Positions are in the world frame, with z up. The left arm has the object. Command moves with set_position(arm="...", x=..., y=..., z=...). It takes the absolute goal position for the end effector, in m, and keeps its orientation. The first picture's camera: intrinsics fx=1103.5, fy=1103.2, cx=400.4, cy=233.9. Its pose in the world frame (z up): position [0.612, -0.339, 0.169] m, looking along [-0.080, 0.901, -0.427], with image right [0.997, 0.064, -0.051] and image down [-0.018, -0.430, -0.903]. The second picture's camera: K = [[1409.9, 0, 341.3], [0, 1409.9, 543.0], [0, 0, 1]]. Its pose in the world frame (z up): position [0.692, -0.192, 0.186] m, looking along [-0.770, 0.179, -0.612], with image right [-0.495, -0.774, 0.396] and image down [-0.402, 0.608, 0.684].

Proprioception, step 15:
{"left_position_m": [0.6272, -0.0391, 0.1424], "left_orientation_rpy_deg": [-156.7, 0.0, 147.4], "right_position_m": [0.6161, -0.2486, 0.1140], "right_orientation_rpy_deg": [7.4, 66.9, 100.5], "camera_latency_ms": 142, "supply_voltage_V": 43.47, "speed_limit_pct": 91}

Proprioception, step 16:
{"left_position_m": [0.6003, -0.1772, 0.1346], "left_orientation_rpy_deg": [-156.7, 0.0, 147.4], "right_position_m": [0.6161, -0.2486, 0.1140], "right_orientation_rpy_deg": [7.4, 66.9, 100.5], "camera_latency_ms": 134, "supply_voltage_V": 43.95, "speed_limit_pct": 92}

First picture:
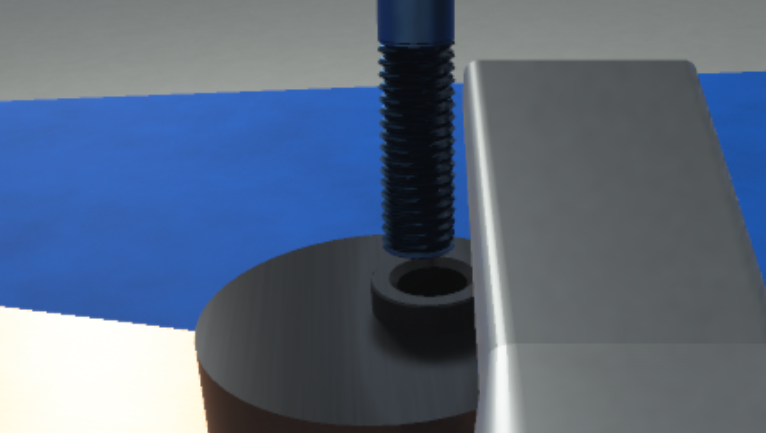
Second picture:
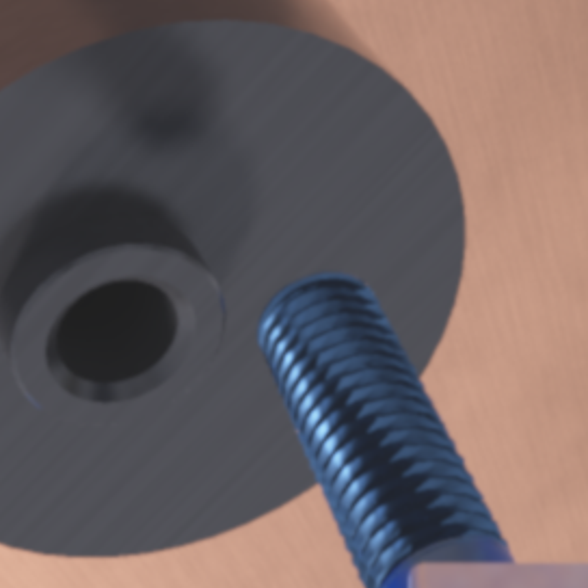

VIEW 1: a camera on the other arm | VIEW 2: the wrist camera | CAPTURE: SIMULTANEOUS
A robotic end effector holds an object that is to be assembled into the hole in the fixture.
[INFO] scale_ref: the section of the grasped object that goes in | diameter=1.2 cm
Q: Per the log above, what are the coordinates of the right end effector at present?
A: [0.6161, -0.2486, 0.1140]

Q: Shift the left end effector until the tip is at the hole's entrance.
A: set_position(arm="left", x=0.6012, y=-0.1596, z=0.1201)

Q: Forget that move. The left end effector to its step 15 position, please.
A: set_position(arm="left", x=0.6272, y=-0.0391, z=0.1424)

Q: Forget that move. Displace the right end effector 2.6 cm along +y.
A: set_position(arm="right", x=0.6161, y=-0.2226, z=0.1140)
